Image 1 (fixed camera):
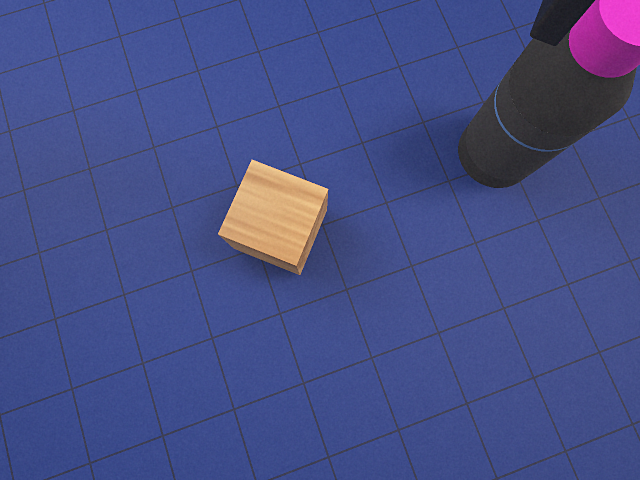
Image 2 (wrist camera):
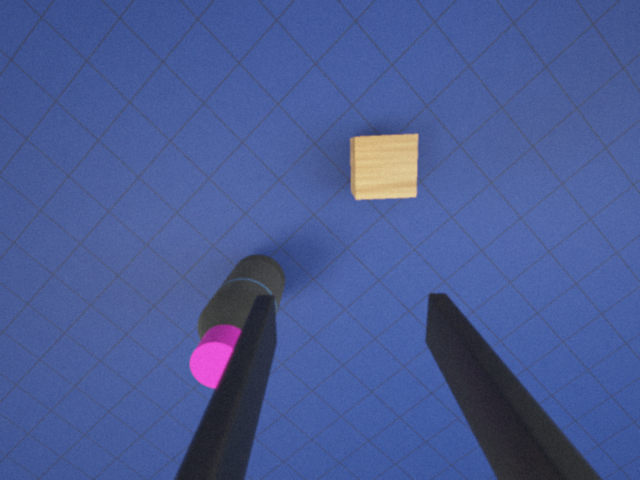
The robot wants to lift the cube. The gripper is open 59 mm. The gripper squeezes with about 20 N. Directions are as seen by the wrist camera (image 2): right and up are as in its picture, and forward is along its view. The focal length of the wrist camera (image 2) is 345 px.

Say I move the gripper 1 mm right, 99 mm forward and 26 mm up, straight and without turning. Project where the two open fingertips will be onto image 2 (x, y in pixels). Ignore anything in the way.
(296, 247) and (382, 246)

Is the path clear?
Yes

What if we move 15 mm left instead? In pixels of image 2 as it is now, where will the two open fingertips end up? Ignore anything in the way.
(239, 319) and (388, 317)

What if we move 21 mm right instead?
(328, 319) and (478, 317)
